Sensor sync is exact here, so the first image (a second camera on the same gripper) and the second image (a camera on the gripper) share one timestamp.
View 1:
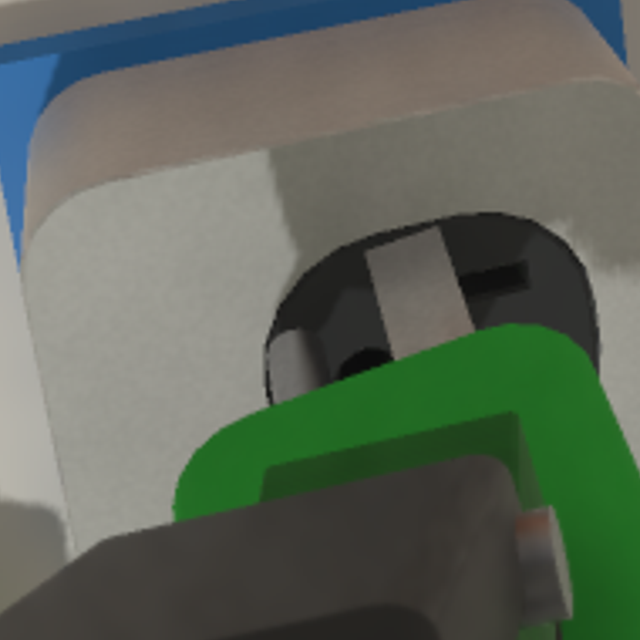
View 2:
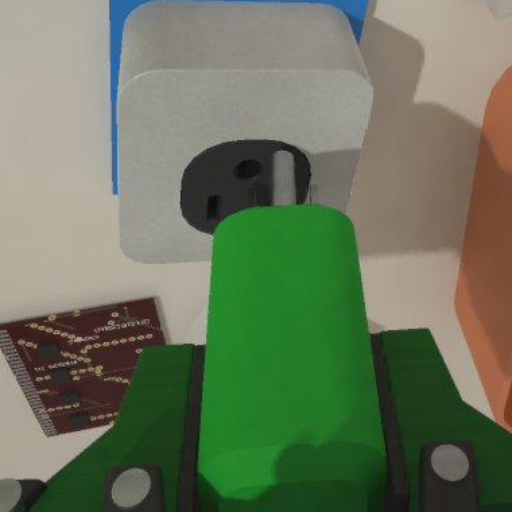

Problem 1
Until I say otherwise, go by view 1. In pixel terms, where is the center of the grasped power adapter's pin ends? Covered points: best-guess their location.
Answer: (363, 325)

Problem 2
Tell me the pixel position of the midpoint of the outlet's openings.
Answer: (436, 363)

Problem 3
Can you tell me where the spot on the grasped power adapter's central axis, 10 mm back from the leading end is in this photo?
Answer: (382, 403)

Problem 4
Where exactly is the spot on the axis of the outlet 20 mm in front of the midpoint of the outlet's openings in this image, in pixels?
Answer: (487, 504)

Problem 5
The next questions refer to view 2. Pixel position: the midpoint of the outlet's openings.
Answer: (246, 190)

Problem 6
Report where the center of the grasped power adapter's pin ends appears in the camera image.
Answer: (282, 178)

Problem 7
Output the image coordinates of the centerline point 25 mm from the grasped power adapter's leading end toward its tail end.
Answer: (286, 286)

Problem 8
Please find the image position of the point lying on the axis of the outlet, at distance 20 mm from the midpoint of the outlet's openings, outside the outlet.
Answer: (256, 274)

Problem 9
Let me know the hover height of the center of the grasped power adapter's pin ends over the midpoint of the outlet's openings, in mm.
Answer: 2.4 mm

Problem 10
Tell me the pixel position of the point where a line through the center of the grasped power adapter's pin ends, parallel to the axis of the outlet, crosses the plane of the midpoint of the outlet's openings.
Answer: (280, 169)

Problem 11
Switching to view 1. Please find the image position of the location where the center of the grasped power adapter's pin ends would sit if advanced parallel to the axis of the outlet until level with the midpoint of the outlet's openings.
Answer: (358, 310)

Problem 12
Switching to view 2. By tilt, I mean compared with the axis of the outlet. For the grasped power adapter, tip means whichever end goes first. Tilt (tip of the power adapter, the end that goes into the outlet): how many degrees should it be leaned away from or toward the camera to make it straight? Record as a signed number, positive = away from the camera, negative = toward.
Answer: -2°

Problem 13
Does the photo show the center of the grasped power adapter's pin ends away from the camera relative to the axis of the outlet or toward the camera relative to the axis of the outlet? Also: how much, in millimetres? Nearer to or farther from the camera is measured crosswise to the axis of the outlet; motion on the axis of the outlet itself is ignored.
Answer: Toward, 4.5 mm

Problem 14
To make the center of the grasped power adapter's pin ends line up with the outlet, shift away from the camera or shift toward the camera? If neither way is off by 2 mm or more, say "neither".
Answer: Away

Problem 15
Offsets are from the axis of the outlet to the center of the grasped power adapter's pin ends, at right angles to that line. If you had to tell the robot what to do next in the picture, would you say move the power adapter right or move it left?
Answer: I'd say move it left.

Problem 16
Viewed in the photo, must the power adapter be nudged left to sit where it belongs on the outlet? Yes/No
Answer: Yes

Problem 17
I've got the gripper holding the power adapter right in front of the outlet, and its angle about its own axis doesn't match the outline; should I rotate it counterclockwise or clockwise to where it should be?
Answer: Rotate it 8° clockwise.

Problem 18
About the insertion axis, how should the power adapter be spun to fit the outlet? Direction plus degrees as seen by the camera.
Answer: CW 8°

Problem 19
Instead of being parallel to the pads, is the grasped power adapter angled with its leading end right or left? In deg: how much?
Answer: 0°

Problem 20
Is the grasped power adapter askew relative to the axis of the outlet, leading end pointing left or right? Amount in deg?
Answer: Right, 6°
